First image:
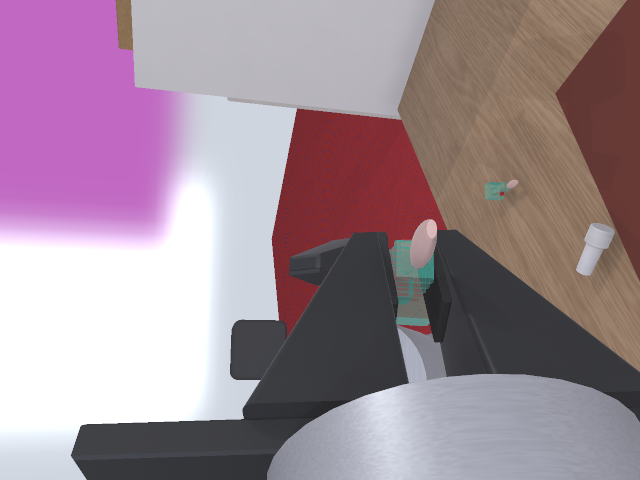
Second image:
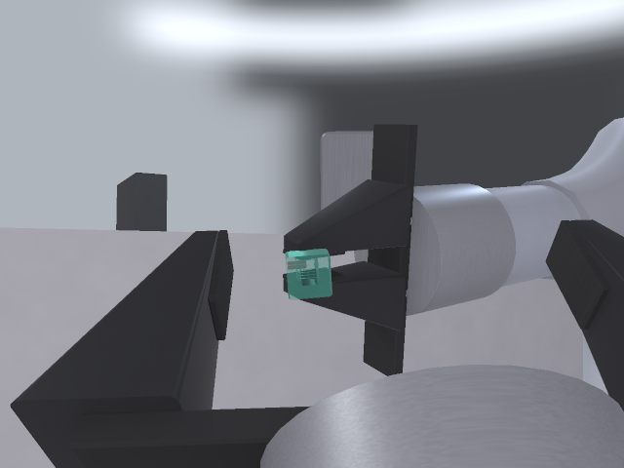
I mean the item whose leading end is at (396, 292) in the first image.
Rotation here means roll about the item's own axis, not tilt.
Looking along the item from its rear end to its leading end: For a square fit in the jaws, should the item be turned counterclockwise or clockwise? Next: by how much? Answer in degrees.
counterclockwise, 5°
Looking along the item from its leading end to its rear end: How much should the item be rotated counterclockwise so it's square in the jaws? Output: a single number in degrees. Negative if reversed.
-5
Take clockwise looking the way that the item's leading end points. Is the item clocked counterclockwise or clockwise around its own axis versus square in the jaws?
clockwise
